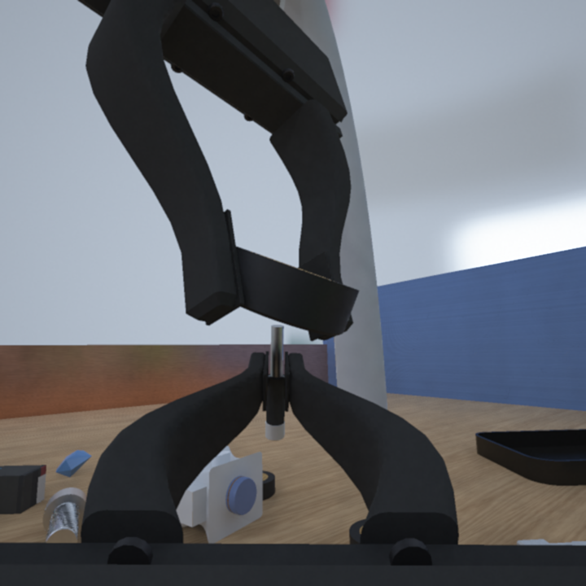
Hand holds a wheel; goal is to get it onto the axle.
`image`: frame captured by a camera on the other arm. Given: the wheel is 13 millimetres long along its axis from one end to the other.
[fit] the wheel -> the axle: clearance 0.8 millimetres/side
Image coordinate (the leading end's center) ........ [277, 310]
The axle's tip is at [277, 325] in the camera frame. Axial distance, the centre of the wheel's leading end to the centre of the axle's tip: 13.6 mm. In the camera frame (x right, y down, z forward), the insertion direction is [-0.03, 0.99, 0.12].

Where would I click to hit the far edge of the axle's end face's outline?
[277, 324]
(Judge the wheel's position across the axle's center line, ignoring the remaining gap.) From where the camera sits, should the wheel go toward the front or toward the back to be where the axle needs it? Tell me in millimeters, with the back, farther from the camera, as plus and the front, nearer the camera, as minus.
+46.7 mm
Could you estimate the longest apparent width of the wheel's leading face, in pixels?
140 px
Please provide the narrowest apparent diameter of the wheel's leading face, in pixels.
18 px
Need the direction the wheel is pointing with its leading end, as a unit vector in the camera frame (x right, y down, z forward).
[-0.34, 0.94, 0.08]
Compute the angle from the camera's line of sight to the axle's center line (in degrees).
79 deg
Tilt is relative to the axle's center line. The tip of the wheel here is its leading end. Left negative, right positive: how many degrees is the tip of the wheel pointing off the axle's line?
-18°
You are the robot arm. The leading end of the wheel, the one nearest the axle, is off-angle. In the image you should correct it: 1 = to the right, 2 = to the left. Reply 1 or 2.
1
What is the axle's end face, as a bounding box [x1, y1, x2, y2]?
[271, 324, 283, 327]
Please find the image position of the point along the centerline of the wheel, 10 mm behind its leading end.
[289, 275]
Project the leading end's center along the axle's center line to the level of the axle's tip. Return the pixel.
[275, 359]
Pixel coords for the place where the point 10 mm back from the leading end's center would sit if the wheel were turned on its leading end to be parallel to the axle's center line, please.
[277, 273]
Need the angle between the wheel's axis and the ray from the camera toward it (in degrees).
83 deg
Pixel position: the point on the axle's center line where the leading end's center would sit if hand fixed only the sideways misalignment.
[278, 291]
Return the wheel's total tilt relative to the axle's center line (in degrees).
18 deg
